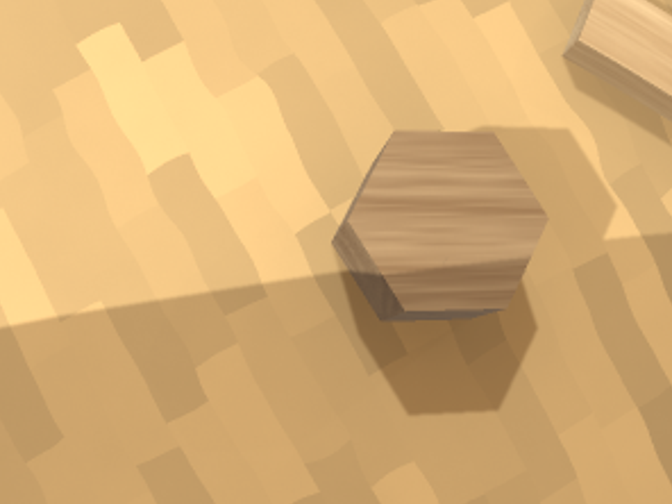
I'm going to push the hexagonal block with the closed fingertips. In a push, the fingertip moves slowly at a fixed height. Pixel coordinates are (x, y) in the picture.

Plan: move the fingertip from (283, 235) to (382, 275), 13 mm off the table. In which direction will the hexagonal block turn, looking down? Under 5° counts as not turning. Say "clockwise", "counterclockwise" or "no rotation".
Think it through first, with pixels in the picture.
In the picture, it goes mostly right.
The center of mass is at (435, 230).
The push's line passes below the center of mass.
Pushing right, below the center of mass, turns it counterclockwise.
Answer: counterclockwise
